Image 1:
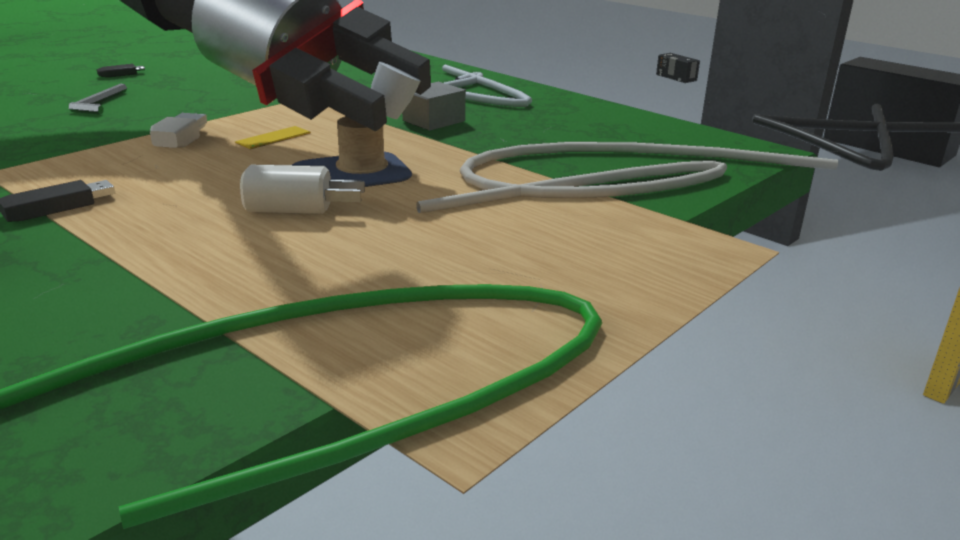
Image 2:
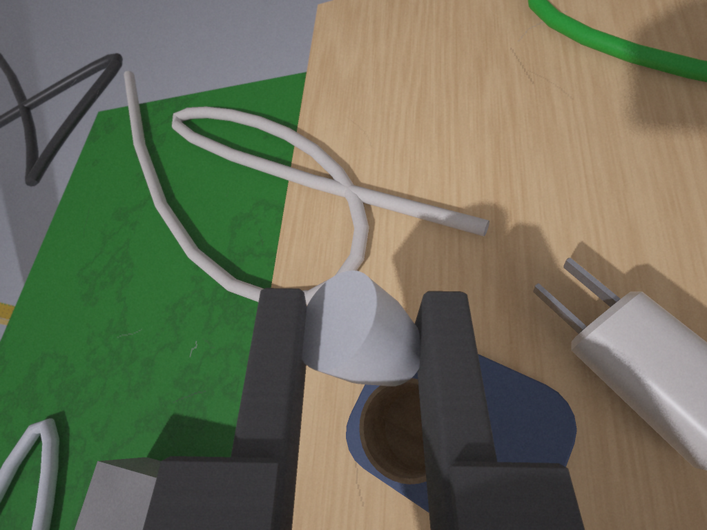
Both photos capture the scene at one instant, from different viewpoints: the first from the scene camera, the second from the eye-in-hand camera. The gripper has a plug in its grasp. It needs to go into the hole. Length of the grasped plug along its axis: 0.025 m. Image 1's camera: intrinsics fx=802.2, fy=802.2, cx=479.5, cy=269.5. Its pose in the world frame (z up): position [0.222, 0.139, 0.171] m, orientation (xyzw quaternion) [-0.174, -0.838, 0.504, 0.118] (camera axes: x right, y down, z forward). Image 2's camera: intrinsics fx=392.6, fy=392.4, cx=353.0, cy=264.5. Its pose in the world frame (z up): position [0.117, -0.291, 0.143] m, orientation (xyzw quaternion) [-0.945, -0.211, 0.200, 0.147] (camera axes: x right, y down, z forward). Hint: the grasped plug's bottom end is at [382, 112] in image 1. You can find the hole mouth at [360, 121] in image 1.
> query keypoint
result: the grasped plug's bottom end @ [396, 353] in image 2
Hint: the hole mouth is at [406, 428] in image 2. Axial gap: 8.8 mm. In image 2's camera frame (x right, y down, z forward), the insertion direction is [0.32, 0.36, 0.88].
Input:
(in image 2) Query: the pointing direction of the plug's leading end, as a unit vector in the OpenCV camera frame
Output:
[0.65, 0.47, 0.60]

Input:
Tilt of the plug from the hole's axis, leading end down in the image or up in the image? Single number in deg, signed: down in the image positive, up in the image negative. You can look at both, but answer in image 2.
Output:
12

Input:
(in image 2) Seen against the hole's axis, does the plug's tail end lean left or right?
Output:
left

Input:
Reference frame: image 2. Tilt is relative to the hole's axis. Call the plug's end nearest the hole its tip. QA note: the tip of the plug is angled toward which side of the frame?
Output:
Right

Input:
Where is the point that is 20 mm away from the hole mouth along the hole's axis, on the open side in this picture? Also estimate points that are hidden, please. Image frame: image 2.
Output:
[388, 428]

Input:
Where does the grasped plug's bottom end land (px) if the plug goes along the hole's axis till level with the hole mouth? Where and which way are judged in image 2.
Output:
[403, 358]

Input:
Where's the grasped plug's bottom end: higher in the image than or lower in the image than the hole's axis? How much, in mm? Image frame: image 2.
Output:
18.7 mm higher

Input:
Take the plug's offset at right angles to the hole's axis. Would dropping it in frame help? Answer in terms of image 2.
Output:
Yes

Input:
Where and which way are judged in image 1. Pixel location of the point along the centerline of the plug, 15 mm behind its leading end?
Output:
[393, 87]

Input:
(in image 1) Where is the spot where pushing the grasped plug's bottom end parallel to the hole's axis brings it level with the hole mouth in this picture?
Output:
[383, 127]

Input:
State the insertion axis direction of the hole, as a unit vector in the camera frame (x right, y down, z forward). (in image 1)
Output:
[-0.02, 0.89, 0.46]

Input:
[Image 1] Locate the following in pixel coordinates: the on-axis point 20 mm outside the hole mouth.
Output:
[358, 87]

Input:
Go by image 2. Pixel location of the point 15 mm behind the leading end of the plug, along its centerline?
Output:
[361, 333]

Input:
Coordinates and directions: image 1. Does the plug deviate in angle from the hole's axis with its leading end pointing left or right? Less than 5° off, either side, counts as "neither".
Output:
left
